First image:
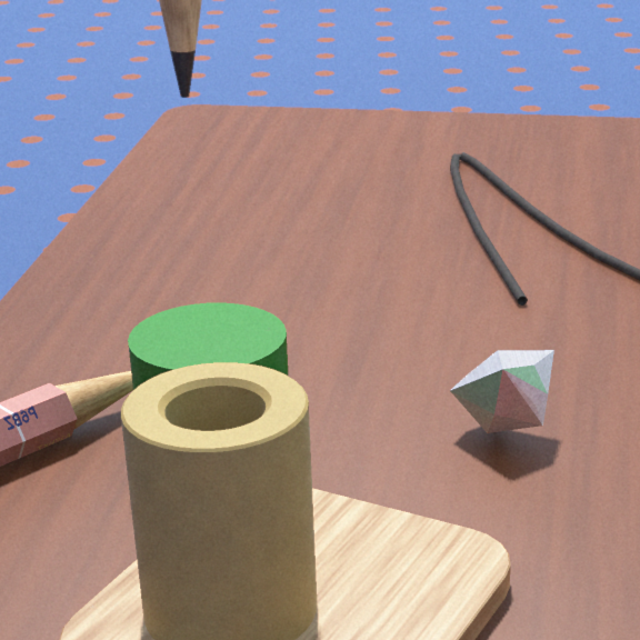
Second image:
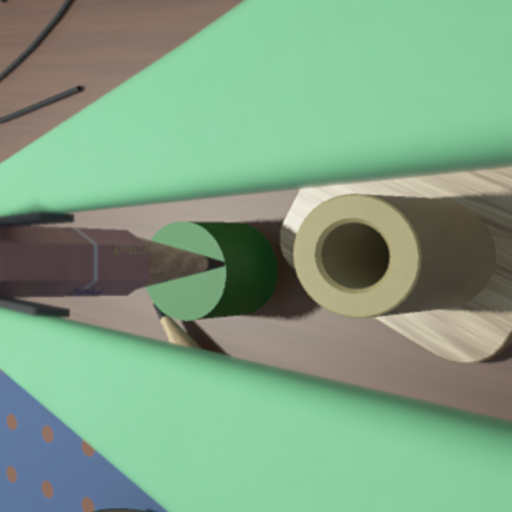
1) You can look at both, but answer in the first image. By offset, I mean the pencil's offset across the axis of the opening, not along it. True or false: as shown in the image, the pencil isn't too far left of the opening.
False

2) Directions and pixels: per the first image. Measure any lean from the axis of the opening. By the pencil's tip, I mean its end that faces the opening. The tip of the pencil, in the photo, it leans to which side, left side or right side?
left

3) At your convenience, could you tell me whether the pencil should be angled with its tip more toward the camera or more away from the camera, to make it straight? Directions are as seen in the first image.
Away

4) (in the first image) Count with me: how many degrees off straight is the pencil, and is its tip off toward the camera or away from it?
2 degrees, toward the camera.

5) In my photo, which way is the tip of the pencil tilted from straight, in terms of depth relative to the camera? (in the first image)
Toward the camera
